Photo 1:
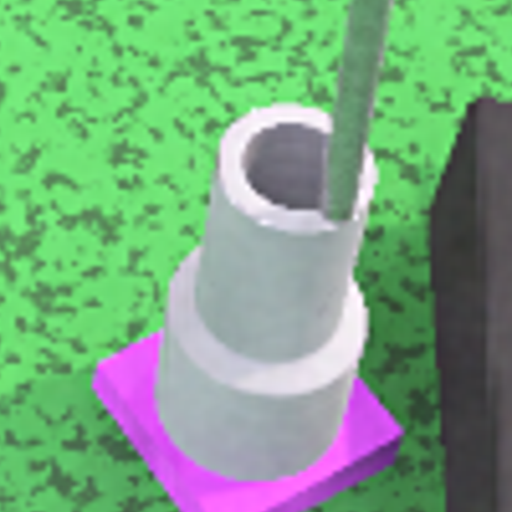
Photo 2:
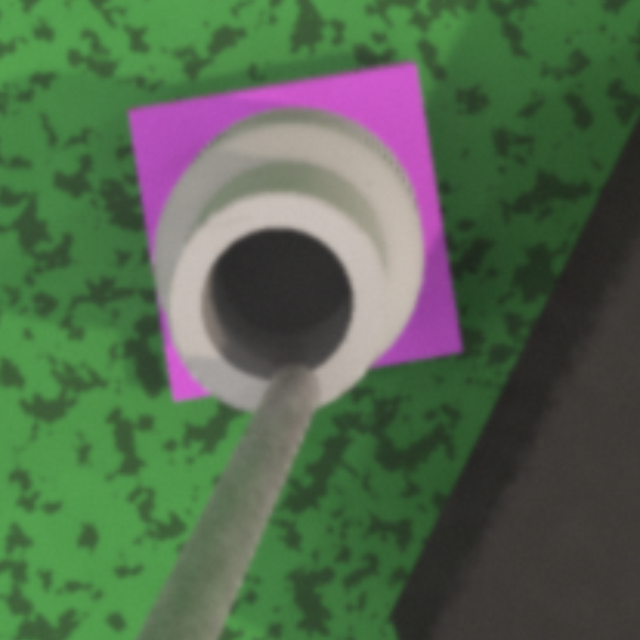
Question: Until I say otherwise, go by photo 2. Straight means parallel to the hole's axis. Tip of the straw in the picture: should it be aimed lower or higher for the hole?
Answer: lower

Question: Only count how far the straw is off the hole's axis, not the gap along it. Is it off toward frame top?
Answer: No

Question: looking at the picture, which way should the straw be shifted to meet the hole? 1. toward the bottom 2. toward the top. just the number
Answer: 2

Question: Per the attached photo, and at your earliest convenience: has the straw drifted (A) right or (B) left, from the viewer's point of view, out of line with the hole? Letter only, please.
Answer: A

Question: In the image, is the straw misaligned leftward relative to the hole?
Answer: No

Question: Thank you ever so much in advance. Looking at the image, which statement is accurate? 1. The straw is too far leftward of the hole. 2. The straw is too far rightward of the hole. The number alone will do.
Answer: 2

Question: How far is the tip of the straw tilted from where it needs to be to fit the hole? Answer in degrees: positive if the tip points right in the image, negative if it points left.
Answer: +3.8°
